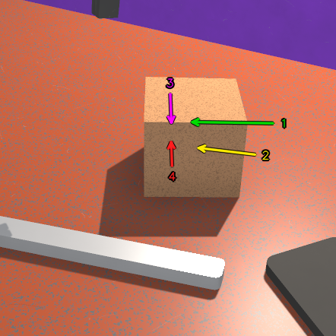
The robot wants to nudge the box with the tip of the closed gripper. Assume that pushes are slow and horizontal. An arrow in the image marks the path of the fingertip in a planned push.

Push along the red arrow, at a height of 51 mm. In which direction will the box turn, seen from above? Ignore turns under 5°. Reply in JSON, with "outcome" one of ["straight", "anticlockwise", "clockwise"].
{"outcome": "clockwise"}
